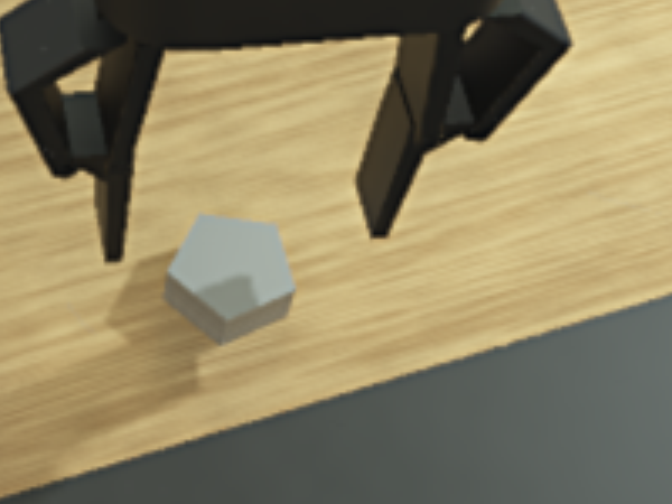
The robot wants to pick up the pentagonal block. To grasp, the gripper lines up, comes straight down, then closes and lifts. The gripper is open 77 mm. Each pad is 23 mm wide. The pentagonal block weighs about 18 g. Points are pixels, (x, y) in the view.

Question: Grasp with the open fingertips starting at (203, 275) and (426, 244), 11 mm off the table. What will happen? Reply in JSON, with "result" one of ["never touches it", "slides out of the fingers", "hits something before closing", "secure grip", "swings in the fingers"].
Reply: {"result": "hits something before closing"}
